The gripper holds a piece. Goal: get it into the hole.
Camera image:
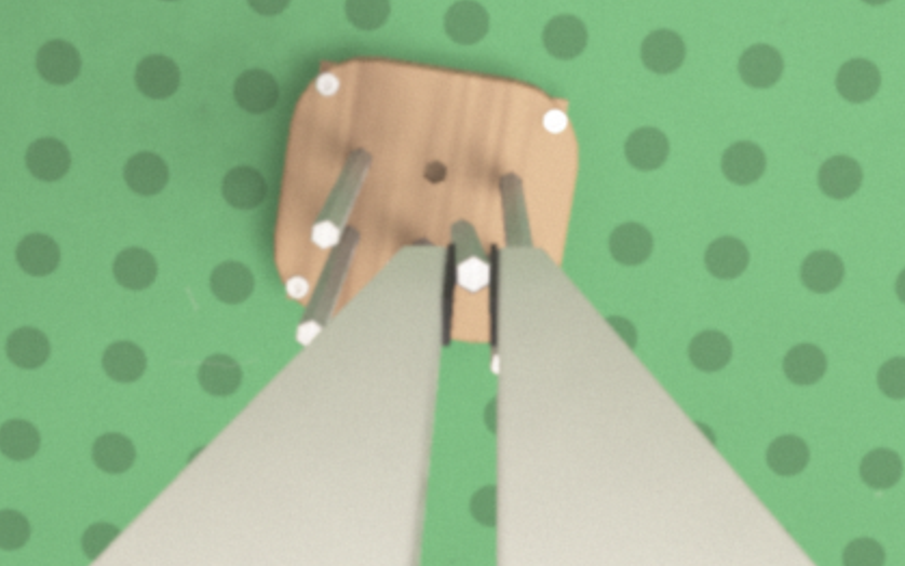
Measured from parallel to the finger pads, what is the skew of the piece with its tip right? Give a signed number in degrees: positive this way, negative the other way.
-2

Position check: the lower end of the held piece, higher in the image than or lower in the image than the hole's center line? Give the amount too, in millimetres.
3 mm lower

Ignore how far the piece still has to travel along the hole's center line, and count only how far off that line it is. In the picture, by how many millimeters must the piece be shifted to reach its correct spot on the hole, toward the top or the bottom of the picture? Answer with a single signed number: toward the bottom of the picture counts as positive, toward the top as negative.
-3 mm

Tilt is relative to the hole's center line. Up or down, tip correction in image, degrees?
Up 8°

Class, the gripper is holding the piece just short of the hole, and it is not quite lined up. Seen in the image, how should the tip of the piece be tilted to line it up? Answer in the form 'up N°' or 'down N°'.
up 8°

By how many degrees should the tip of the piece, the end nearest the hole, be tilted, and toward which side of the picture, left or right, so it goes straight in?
2° to the right

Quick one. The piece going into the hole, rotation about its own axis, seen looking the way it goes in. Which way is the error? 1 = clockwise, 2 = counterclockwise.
2

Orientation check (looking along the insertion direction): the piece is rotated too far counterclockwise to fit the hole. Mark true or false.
True

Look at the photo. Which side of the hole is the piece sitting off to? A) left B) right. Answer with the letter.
B

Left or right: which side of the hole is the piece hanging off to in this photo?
right

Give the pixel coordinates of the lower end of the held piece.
(461, 231)

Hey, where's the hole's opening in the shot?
(435, 172)

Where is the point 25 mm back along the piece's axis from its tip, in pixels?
(465, 244)

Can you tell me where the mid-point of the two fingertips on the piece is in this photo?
(472, 264)

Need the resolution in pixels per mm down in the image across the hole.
5.5

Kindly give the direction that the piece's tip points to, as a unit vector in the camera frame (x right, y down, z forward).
[-0.03, -0.01, 1.00]

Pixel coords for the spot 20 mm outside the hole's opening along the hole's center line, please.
(432, 192)

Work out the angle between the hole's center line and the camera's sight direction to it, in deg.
10

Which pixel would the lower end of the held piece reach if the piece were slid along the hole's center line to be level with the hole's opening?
(463, 186)

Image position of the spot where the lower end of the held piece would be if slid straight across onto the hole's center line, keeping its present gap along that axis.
(429, 214)
